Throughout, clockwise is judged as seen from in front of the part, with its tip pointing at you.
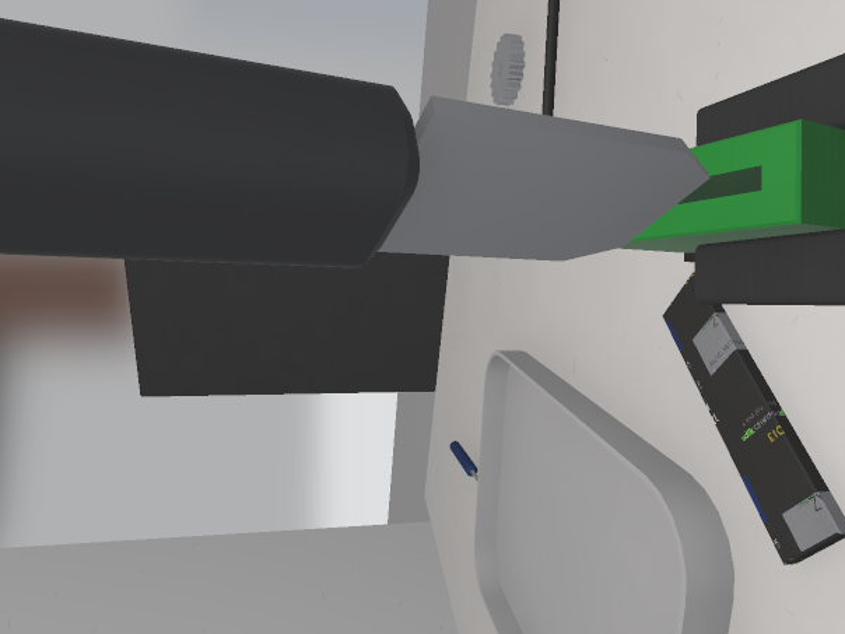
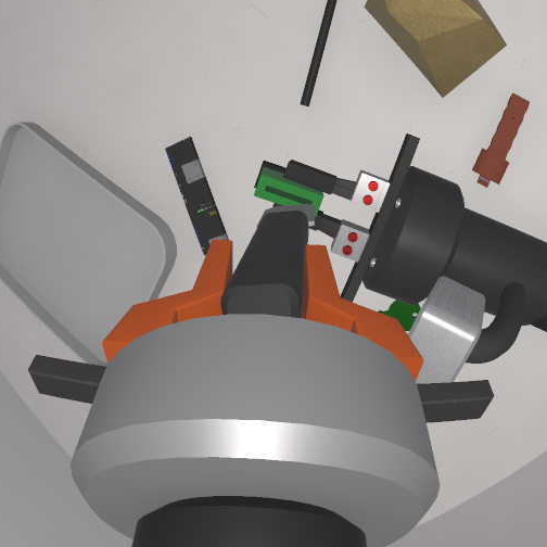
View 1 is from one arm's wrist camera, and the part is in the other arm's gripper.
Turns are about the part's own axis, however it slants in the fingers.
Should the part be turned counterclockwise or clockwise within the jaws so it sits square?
Counterclockwise
